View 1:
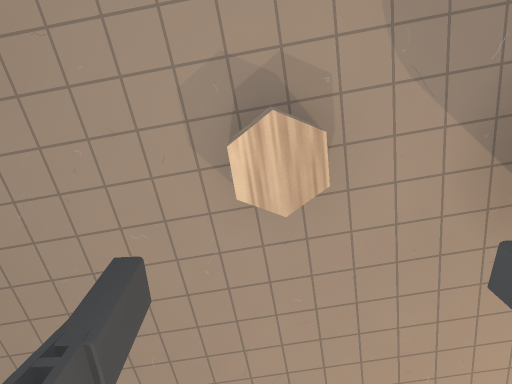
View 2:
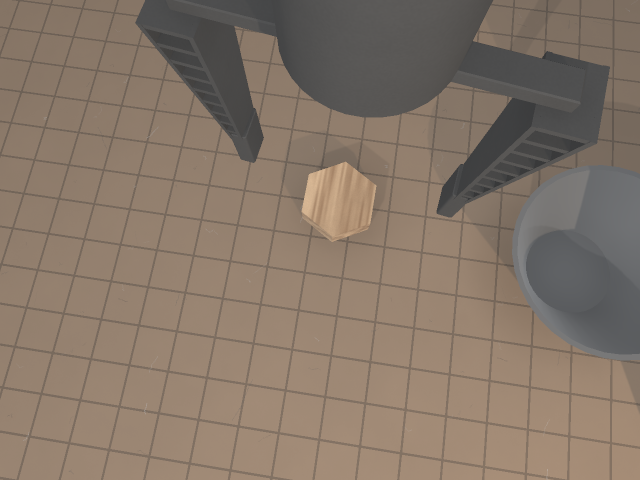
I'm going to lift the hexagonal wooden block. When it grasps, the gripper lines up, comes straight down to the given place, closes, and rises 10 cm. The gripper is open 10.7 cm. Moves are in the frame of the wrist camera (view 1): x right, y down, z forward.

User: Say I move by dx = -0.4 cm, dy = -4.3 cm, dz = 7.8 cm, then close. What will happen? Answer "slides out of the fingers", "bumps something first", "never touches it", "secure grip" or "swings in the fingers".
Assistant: secure grip

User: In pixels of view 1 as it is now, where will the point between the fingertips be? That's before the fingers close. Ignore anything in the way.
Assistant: [283, 160]

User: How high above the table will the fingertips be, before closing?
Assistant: 1.1 cm

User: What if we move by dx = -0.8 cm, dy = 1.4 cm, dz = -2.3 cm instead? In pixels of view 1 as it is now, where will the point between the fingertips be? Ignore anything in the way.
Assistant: [307, 356]

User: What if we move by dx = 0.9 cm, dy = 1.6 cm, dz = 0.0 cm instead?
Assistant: [350, 325]
